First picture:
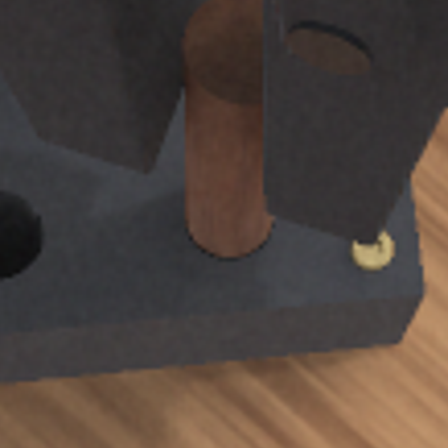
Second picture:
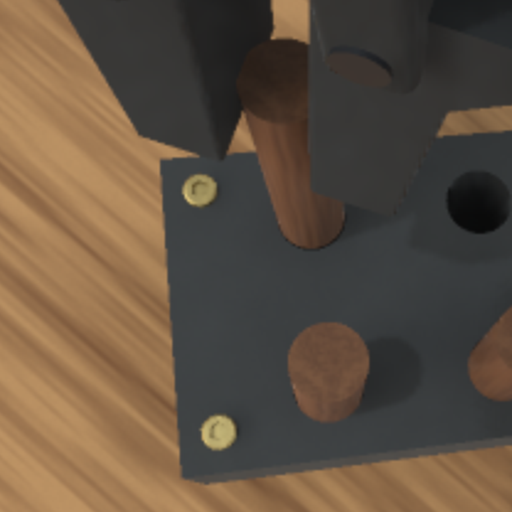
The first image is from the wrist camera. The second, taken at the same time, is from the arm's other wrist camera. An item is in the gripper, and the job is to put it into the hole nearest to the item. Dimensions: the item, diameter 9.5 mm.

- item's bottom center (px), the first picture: (229, 215)
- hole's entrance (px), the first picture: (229, 216)
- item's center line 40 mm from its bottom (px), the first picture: (242, 80)
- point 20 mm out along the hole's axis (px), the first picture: (226, 155)
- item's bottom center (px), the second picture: (311, 216)
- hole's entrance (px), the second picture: (311, 217)
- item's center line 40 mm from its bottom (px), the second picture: (289, 107)
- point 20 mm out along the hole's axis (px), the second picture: (308, 173)
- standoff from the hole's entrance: 0.4 mm
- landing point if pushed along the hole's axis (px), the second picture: (311, 217)
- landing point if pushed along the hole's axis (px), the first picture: (229, 216)
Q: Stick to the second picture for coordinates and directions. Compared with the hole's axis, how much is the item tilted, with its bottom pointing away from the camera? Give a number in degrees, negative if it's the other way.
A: -1
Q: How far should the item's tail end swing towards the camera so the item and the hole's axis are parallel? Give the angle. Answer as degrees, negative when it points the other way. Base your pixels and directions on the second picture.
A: 1
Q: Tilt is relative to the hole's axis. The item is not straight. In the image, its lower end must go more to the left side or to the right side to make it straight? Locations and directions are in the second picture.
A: left
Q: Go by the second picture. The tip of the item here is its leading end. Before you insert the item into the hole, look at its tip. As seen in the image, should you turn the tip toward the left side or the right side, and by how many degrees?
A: The left side, 2 degrees
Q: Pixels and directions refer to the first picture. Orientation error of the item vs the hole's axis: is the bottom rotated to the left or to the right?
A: left
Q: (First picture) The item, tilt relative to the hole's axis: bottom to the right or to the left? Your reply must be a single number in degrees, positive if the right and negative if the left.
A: -2
